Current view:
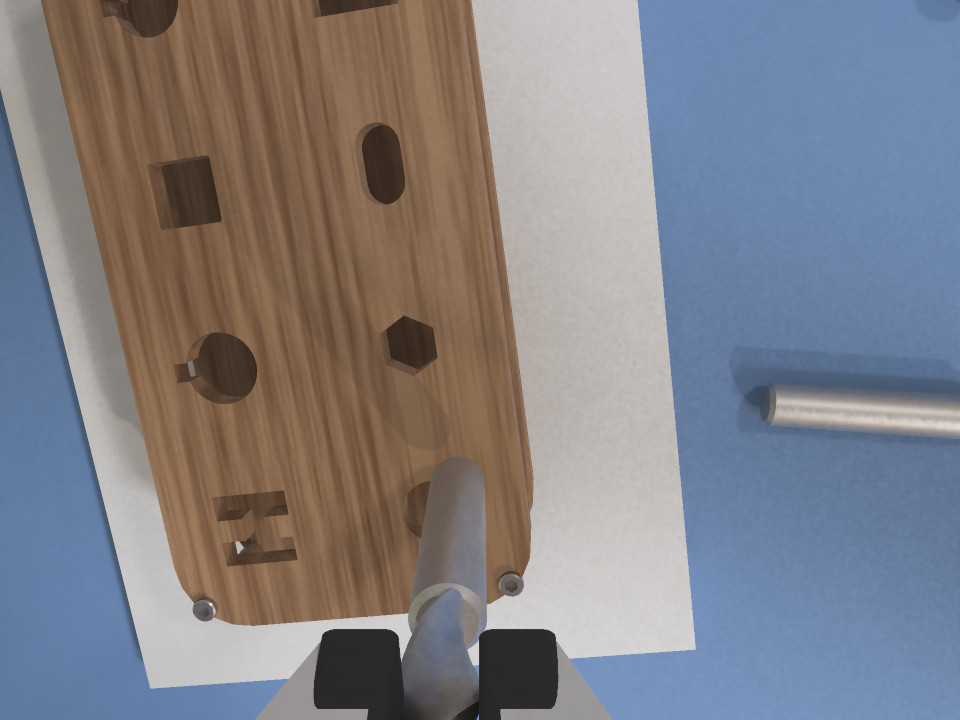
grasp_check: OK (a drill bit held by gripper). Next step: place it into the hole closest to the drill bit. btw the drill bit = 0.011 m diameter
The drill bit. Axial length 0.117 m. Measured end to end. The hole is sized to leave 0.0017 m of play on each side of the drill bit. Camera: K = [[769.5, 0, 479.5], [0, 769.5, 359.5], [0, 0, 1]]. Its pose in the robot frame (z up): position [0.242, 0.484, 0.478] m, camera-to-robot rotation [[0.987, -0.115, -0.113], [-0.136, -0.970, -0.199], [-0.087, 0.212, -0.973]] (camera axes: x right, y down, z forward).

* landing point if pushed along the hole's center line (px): (461, 467)
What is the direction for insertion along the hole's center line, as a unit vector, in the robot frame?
[0.00, 0.00, -1.00]
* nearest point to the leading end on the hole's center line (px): (429, 526)
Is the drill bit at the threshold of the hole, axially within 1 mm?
no
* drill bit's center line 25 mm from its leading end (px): (453, 534)
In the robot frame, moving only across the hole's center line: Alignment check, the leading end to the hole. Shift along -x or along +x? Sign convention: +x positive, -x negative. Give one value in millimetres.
-7
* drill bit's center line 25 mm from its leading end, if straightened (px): (441, 533)
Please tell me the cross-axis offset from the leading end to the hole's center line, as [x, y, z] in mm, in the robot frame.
[-7.3, -9.4, 0.0]
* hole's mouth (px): (435, 511)
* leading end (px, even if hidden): (457, 480)
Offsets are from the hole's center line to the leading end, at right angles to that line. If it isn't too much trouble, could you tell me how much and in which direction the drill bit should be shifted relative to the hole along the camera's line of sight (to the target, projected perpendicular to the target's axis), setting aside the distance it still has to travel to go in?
12 mm away from the camera
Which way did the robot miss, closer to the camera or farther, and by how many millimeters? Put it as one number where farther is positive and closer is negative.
-12 mm
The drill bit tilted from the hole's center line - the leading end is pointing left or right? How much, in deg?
5° left
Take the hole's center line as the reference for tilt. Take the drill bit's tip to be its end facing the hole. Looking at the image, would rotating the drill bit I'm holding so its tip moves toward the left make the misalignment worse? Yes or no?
Yes
